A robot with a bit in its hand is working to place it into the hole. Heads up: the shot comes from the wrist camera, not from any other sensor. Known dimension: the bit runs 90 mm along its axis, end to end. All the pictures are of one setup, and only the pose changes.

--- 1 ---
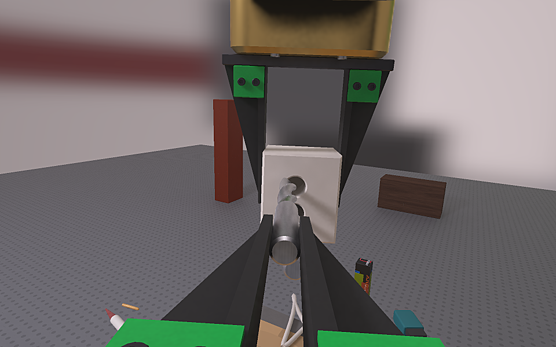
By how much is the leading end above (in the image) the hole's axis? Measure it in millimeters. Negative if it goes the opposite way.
1.6

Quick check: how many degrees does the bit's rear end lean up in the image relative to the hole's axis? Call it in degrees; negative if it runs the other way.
0
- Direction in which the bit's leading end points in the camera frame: [0.04, -0.19, 0.98]

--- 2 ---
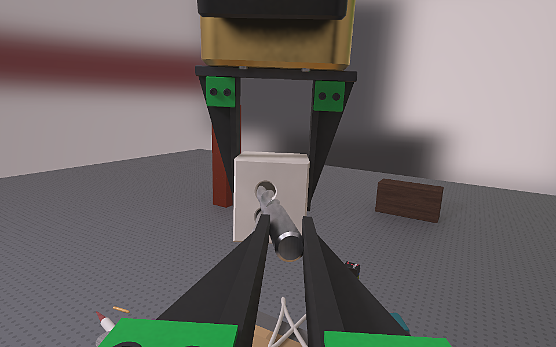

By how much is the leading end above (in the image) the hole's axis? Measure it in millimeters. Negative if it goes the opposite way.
1.8

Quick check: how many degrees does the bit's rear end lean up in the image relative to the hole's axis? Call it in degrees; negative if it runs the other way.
3
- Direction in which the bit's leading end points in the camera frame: [-0.13, -0.12, 0.98]
